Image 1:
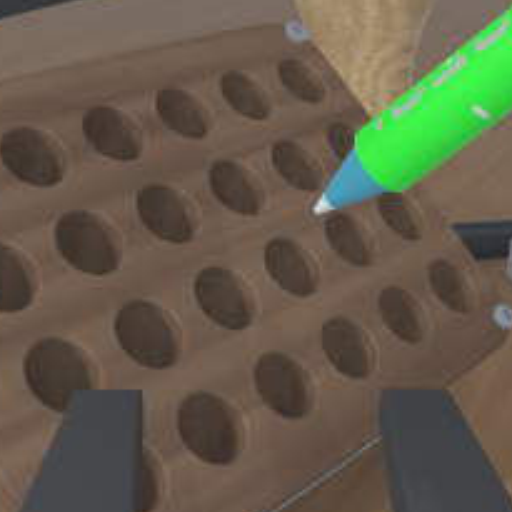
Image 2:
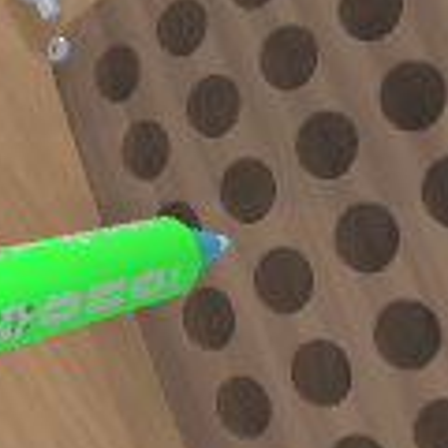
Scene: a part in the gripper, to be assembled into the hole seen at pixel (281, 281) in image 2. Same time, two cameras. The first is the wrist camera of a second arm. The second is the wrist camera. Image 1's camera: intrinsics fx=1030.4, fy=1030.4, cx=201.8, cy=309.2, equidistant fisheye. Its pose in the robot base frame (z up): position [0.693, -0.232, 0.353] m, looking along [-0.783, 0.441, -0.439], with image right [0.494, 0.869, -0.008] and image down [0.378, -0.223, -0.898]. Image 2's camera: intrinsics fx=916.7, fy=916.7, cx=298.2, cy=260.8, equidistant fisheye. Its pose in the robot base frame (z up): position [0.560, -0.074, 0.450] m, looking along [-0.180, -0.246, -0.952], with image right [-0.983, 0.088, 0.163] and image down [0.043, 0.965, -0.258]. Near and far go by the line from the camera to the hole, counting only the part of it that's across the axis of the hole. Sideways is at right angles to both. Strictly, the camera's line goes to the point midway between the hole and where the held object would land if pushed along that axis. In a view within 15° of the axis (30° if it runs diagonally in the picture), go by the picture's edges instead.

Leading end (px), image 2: [226, 241]
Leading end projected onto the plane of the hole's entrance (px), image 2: [279, 241]
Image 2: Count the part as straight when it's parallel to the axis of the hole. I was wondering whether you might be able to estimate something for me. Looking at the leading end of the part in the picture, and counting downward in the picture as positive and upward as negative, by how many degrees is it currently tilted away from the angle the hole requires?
-7.8°
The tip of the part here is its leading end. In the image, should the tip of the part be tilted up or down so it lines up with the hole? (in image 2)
down
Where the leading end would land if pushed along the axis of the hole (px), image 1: [262, 264]
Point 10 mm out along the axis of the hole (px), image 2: [256, 283]
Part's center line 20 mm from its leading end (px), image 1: [388, 155]
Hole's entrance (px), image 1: [294, 265]
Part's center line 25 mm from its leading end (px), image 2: [142, 262]
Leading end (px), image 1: [316, 211]
